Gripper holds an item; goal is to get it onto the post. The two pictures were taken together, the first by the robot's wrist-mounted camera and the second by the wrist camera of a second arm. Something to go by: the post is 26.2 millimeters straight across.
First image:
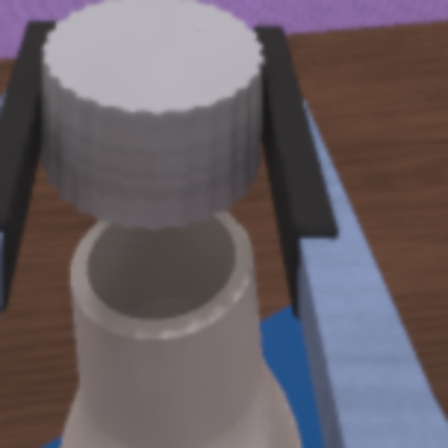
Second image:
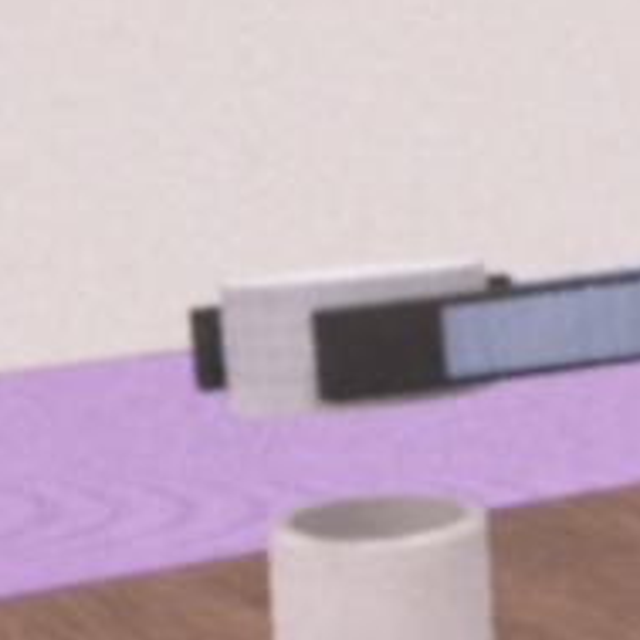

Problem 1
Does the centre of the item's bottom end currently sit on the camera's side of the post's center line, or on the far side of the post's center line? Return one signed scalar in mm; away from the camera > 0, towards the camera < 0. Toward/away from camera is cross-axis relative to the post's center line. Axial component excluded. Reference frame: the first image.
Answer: 1
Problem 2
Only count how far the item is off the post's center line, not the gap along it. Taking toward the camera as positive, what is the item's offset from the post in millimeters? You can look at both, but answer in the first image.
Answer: -1 mm
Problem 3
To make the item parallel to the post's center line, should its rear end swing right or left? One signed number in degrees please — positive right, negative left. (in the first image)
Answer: -6
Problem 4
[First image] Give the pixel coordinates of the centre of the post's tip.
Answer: [161, 256]
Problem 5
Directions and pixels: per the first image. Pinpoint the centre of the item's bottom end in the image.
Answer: [151, 148]
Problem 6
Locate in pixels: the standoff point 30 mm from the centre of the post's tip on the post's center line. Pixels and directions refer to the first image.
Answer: [142, 48]
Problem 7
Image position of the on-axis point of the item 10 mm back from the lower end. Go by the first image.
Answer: [152, 80]
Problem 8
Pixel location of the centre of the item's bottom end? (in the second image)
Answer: [363, 396]
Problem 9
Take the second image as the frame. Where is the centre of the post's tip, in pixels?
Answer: [377, 517]
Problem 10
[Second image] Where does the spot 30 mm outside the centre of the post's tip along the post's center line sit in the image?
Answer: [365, 269]
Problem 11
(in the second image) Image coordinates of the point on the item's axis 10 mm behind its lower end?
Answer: [355, 313]
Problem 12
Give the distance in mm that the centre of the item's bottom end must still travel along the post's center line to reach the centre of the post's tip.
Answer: 15 mm
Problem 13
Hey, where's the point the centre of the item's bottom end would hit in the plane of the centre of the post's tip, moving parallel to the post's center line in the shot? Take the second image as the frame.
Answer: [369, 518]
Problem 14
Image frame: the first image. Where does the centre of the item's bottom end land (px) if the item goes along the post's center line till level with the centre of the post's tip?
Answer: [160, 250]
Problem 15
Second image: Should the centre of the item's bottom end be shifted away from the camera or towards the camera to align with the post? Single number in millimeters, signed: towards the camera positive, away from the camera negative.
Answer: -1
